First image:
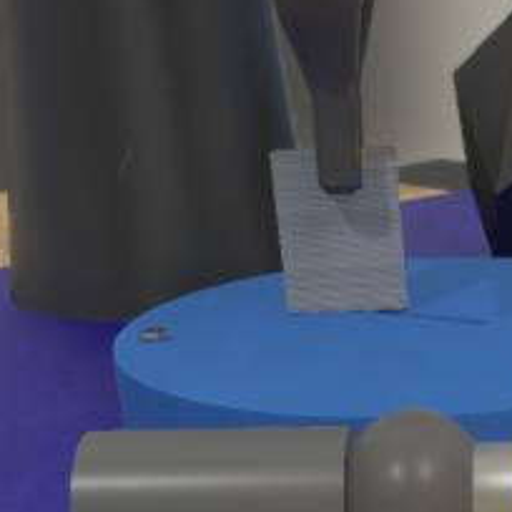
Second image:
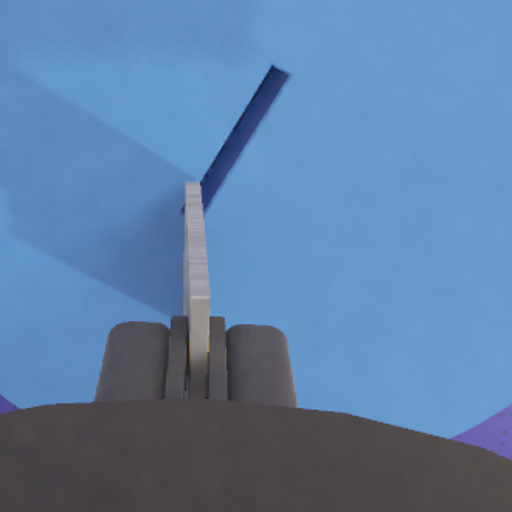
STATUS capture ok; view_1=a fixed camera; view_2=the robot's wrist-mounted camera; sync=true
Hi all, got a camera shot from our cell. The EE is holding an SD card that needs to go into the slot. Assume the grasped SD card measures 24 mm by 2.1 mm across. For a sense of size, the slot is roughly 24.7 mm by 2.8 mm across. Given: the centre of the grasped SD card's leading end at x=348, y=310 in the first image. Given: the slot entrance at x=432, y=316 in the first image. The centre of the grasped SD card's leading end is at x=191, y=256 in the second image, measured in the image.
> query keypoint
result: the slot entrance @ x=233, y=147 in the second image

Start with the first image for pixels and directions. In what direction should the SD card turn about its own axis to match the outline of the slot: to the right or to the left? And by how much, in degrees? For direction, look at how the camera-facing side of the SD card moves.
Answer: 28 degrees left
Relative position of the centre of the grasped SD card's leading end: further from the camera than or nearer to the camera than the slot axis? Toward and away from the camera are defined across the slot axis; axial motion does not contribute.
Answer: further
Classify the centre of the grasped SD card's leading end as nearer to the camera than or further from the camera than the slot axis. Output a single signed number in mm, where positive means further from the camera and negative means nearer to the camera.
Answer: 7
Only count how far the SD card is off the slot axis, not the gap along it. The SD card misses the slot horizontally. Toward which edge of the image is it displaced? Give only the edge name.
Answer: left
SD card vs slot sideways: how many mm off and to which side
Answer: 17 mm, left
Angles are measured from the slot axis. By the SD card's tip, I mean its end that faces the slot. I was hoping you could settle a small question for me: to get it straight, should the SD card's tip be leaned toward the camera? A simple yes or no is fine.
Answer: Yes
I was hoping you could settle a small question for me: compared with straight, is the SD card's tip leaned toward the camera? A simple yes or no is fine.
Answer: No
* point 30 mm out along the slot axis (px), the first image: x=424, y=162
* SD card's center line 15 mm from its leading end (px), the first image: x=341, y=236
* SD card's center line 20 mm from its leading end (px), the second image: x=194, y=330
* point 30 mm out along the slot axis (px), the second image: x=241, y=239
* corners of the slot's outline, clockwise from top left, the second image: x=272, y=65, x=289, y=75, x=198, y=221, x=181, y=212
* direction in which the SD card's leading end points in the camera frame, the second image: [-0.03, -0.44, 0.90]
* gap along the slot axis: 0 mm
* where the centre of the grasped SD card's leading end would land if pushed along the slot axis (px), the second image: x=191, y=255
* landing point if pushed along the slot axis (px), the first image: x=348, y=311
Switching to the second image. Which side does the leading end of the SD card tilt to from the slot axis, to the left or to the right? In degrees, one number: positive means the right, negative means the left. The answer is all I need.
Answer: -3
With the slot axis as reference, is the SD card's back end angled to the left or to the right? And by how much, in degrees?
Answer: 3 degrees right
